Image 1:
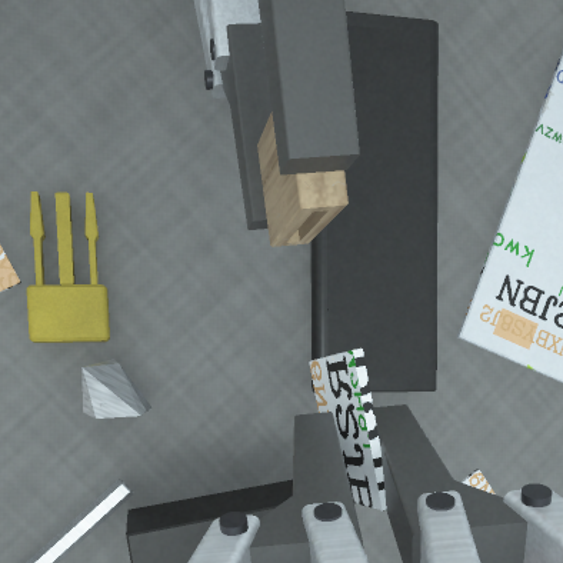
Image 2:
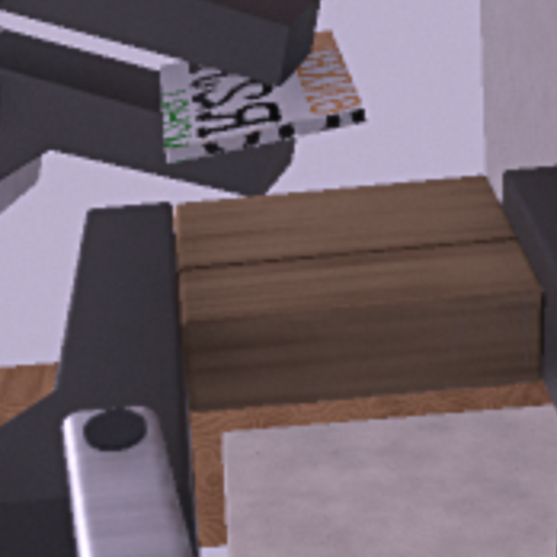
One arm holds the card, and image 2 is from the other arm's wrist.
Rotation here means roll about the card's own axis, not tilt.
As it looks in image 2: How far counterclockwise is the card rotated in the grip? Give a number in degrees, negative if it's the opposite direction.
18.7
